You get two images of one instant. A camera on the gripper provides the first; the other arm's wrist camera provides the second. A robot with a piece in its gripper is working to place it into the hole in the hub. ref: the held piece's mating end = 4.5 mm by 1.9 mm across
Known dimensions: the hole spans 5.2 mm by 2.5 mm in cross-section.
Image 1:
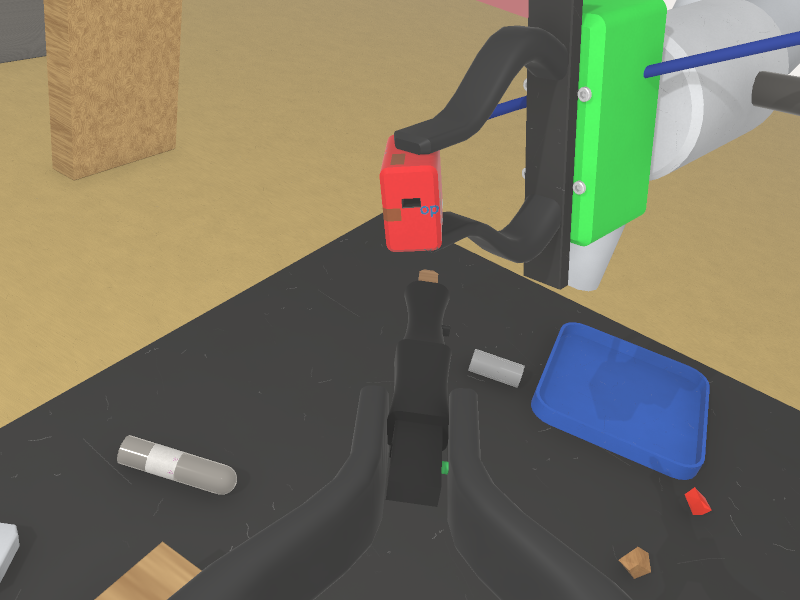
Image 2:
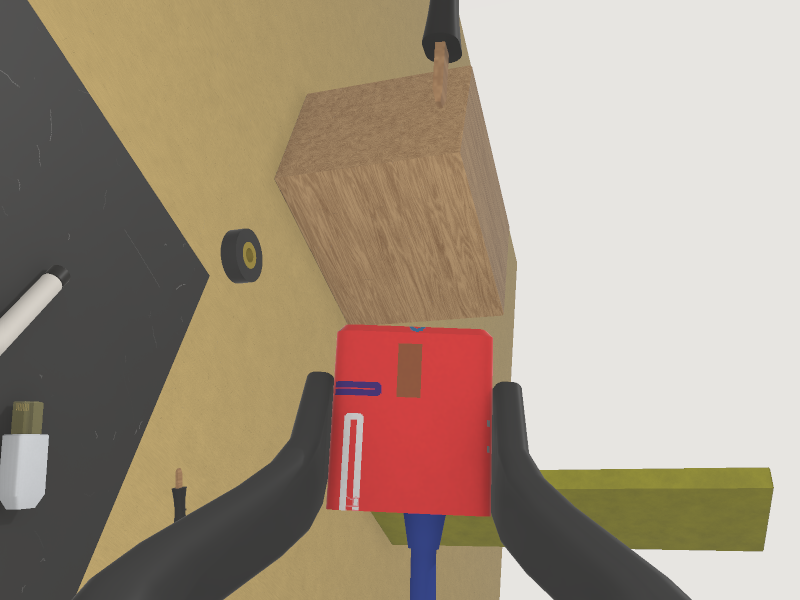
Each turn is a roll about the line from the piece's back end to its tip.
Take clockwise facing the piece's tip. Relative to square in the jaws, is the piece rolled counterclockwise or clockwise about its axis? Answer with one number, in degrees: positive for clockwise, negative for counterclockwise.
-7
